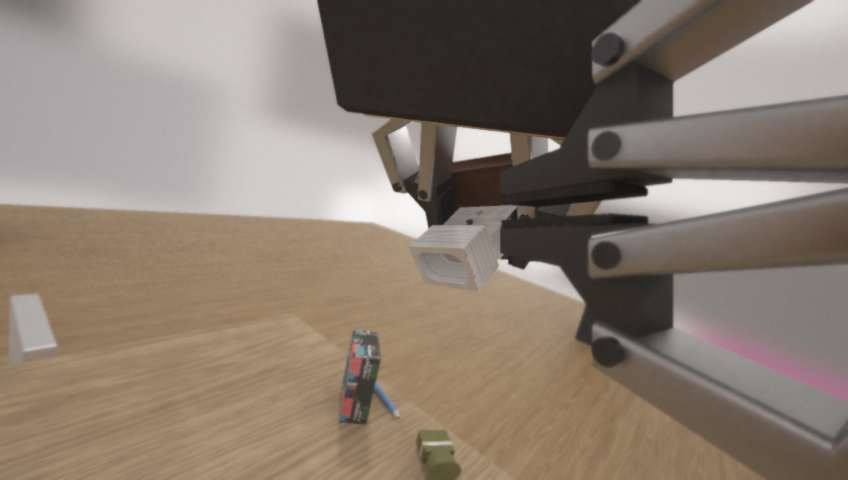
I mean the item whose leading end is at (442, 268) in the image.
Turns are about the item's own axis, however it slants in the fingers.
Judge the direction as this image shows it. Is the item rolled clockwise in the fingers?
No

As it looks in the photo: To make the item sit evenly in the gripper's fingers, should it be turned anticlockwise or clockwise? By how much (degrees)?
18° clockwise

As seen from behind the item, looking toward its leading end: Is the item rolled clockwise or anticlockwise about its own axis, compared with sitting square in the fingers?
Clockwise

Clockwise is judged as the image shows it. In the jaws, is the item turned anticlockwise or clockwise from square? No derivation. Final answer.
Anticlockwise
